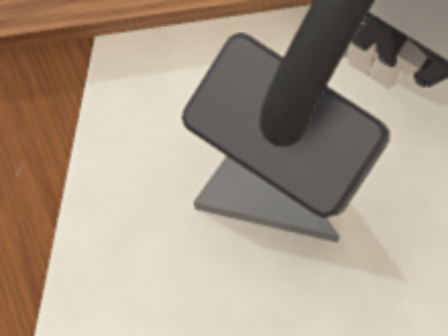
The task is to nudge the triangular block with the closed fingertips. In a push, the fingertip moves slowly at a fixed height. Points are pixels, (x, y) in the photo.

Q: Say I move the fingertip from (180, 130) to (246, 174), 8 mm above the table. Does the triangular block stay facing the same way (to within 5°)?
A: Yes.
